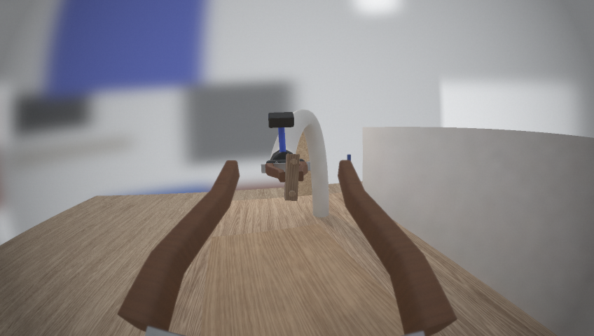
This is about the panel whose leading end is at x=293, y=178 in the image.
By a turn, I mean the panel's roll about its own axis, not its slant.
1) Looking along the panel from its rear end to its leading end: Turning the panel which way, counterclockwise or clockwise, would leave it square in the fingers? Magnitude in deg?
6° clockwise

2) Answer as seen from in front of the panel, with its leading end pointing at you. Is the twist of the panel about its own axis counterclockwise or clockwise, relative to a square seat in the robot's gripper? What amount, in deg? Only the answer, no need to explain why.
6° clockwise
